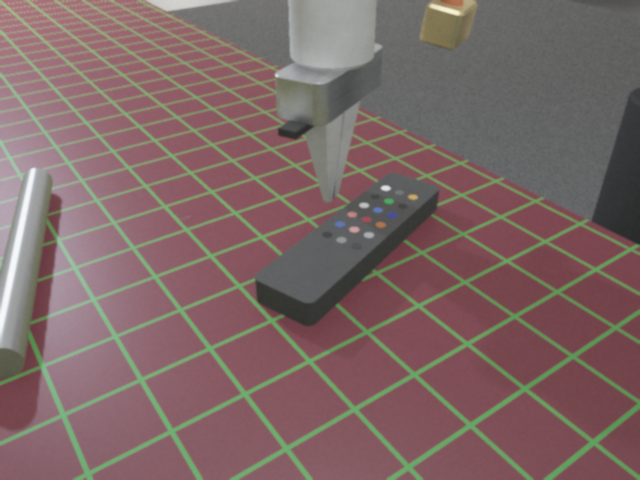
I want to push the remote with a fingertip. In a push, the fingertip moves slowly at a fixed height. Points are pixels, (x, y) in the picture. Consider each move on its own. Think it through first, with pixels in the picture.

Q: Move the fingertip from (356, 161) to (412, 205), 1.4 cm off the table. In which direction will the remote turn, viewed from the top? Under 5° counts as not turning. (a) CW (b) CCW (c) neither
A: Center of mass: (357, 238)
Looking along the push, its line passes 5.6 cm left of the center of mass.
Pushing on the left turns it clockwise.
Answer: a

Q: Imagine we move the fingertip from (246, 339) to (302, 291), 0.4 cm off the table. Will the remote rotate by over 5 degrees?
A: Center of mass: (357, 238)
Looking along the push, its line passes 0.1 cm right of the center of mass.
That leaves almost no lever to turn it.
Answer: No
